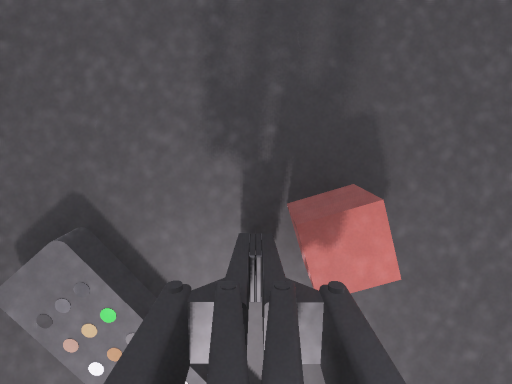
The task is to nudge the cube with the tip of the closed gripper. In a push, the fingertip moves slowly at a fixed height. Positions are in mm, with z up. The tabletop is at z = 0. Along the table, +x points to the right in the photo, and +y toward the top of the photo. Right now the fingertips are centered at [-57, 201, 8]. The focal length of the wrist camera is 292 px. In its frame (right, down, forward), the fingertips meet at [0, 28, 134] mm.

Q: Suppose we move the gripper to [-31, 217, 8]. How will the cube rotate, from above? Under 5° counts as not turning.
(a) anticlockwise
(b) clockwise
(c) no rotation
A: b

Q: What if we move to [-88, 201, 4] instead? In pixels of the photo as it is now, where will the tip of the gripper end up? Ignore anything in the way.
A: [189, 249]

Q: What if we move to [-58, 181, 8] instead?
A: [254, 292]

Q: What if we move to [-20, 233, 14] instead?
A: [344, 185]

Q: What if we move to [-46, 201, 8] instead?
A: [280, 253]
